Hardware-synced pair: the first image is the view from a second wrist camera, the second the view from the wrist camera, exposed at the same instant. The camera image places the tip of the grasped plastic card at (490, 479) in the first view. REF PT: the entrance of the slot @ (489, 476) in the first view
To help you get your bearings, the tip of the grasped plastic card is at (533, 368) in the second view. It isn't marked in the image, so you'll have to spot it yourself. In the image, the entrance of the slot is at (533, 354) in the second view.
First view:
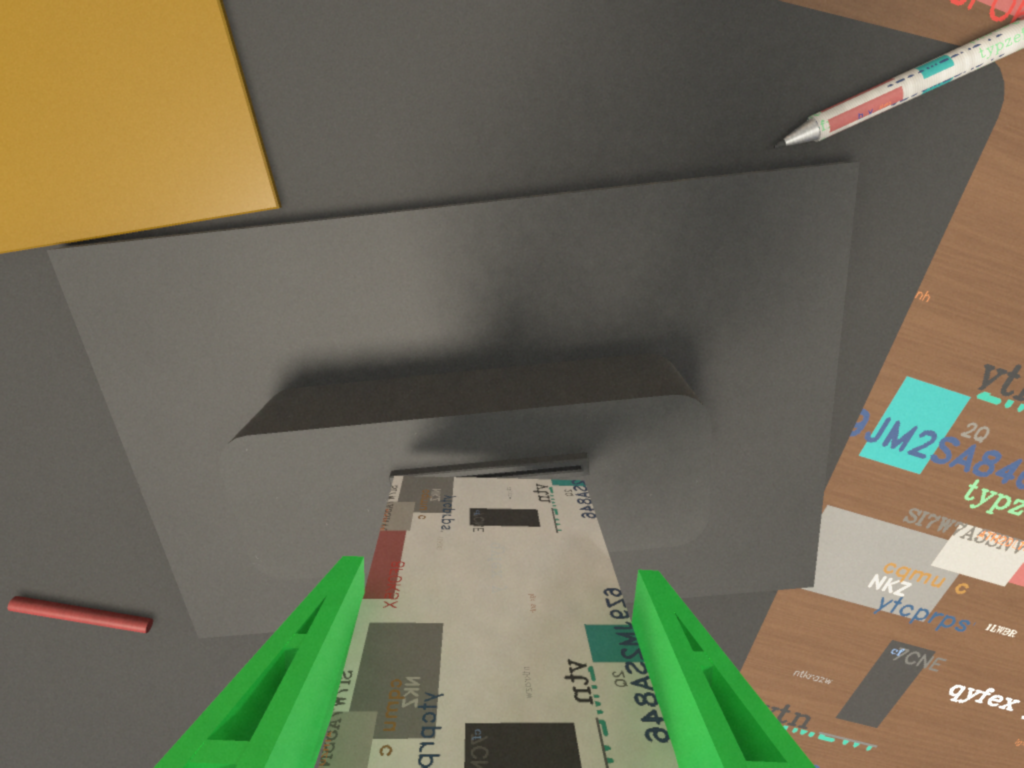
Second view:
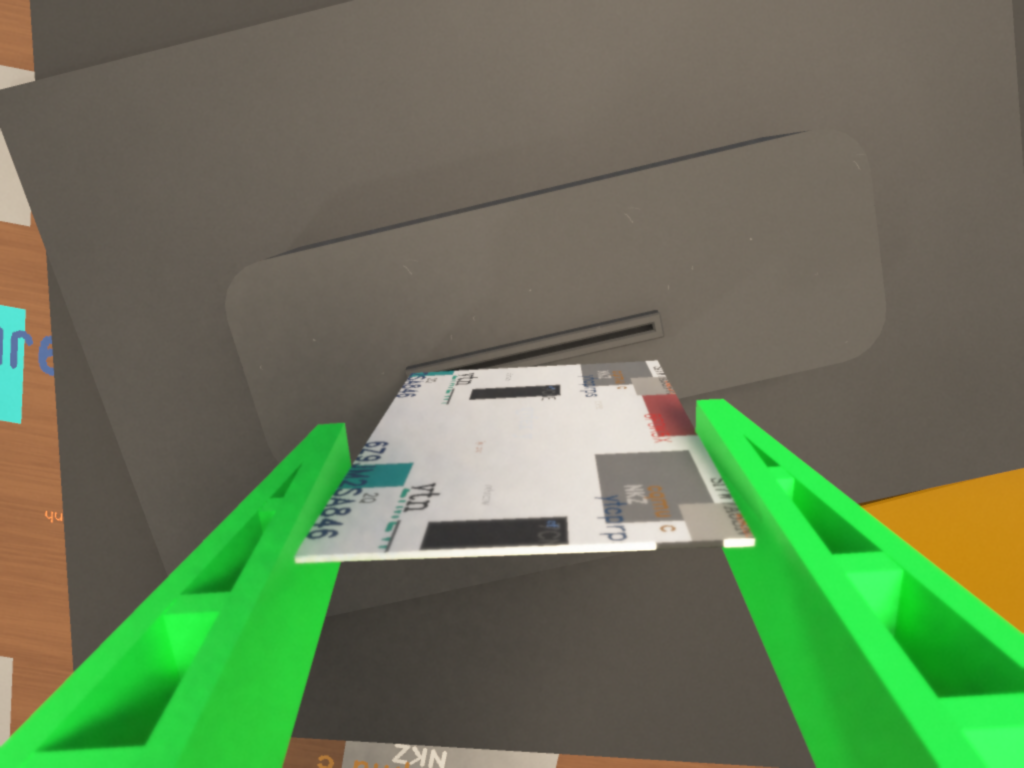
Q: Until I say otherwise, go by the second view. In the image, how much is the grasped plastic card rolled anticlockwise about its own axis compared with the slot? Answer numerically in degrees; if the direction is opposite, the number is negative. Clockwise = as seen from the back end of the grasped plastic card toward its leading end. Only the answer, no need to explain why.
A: -9
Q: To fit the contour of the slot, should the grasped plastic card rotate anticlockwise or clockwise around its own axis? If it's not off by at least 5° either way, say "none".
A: Anticlockwise
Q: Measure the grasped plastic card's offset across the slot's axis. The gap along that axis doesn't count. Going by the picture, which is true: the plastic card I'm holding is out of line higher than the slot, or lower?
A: lower
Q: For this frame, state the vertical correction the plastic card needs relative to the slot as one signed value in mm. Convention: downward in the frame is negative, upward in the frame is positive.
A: +2.2 mm
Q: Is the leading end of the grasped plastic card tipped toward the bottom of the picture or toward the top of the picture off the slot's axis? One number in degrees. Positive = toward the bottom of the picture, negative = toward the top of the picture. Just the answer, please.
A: -1
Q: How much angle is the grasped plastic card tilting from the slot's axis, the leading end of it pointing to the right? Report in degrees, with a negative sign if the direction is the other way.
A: +3
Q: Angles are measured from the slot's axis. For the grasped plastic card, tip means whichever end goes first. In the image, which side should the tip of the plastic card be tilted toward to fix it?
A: Left
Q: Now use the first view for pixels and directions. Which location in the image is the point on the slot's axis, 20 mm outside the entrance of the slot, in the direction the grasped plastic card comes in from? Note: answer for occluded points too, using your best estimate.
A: (486, 516)
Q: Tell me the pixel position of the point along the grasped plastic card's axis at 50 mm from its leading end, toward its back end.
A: (495, 603)
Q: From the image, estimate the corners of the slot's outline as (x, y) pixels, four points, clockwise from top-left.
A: (400, 482), (578, 466), (578, 470), (400, 486)
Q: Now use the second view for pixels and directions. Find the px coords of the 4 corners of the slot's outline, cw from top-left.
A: (419, 377), (648, 325), (649, 331), (421, 382)
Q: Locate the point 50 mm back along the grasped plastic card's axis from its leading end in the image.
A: (527, 446)
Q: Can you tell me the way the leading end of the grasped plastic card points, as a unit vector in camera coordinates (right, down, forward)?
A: [0.04, -0.27, 0.96]
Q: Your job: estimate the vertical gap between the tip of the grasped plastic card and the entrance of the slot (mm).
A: 4.9 mm
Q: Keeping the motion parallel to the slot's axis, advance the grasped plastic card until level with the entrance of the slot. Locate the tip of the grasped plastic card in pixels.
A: (532, 363)
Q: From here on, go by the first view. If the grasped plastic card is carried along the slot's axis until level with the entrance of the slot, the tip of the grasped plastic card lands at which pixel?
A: (490, 470)
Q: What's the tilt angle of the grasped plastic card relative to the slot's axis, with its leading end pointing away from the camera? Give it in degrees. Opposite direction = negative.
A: +1
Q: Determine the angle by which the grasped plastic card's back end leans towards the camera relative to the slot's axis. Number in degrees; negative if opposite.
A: +1
